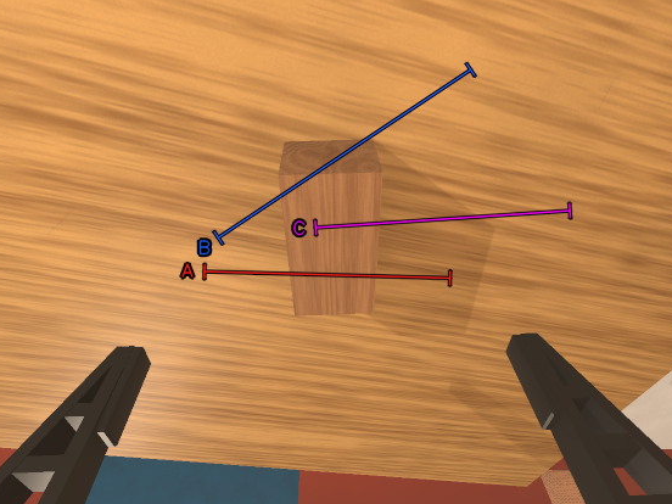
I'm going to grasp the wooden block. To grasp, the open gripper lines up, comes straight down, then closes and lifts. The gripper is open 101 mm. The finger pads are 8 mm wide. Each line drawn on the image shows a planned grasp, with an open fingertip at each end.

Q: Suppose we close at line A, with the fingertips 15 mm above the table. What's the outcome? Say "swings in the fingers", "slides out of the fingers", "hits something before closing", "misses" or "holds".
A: holds
